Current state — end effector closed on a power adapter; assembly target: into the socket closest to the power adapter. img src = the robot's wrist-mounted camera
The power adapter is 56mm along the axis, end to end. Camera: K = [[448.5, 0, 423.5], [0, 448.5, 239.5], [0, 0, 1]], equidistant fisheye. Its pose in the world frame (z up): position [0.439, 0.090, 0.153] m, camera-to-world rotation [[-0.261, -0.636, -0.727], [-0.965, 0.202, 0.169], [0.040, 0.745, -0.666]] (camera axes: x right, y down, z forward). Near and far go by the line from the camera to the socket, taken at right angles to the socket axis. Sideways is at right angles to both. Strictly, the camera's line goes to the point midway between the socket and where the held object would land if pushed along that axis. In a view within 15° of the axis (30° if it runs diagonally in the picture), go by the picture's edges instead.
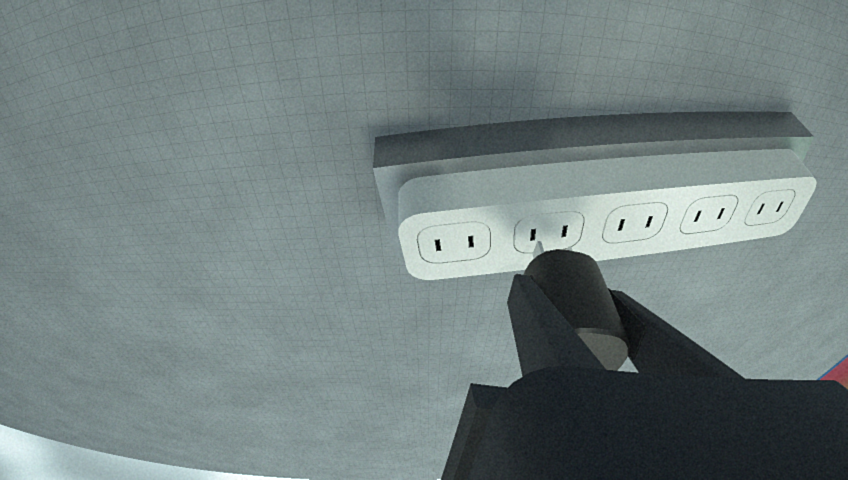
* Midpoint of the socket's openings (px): x=548, y=233
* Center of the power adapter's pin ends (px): x=551, y=250
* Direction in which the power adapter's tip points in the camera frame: [0.04, -0.56, 0.83]
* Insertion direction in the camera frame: [-0.04, -0.75, 0.67]
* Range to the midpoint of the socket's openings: 17.6 cm
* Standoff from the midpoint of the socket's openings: 6.0 mm
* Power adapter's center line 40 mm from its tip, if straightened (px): x=576, y=341
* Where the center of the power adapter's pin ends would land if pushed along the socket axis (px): x=548, y=238

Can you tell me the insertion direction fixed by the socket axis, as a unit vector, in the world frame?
[0.00, 0.00, -1.00]

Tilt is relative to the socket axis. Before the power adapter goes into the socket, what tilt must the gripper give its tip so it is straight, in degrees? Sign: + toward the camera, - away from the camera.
+15°

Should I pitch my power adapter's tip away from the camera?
No.

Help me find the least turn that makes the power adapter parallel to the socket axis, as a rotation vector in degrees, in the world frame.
[1, -15, 0]

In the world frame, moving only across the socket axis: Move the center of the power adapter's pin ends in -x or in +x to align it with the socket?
+x

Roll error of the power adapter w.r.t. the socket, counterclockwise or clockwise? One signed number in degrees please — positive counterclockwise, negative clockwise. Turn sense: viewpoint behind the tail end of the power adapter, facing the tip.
-17

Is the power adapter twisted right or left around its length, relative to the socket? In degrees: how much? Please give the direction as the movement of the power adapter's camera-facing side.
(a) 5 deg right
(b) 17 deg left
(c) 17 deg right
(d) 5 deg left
c

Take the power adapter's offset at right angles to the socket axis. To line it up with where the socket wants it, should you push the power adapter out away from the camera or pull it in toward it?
Pull in
